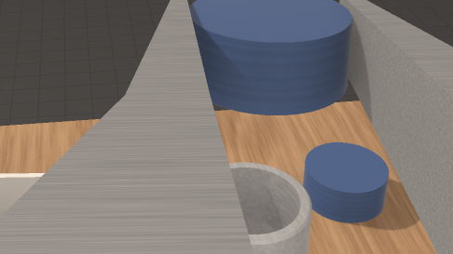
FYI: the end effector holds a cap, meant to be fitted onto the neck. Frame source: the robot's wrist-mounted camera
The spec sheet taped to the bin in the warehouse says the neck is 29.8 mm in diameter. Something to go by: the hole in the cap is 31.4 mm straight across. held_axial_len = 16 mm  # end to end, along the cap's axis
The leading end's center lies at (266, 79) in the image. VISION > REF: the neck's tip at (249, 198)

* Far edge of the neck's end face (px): (251, 162)
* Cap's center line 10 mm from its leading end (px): (267, 37)
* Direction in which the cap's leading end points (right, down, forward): [0.01, 0.95, 0.32]
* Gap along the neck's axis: 34.2 mm
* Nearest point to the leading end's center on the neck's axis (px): (255, 76)
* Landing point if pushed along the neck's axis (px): (258, 203)

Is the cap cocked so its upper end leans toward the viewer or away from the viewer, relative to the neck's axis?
Away

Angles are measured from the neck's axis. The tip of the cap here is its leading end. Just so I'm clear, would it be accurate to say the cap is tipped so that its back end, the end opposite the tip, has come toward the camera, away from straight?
No
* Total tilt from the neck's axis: 6 deg
